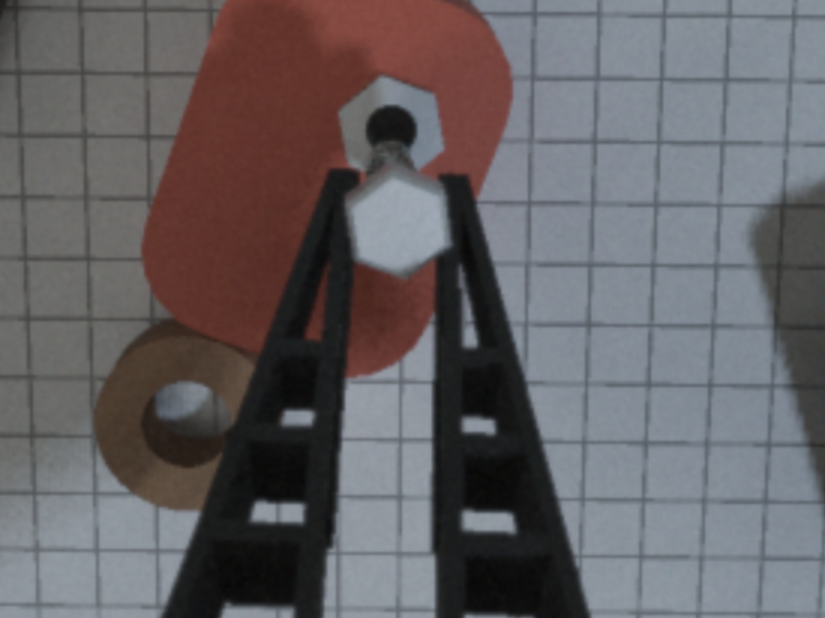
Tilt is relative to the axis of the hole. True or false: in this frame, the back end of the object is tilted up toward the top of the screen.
True

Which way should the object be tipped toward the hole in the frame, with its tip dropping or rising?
rising

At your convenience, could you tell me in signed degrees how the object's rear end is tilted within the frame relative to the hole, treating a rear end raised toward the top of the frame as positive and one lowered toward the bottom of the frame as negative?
+2°

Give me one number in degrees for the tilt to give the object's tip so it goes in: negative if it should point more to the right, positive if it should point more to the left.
-3°

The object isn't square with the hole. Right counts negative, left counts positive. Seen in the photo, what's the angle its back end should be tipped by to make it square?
3°

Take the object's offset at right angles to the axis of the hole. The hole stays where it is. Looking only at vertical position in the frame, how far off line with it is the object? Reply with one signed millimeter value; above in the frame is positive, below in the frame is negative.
-4 mm

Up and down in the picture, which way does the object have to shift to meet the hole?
Up

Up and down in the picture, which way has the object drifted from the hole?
Down
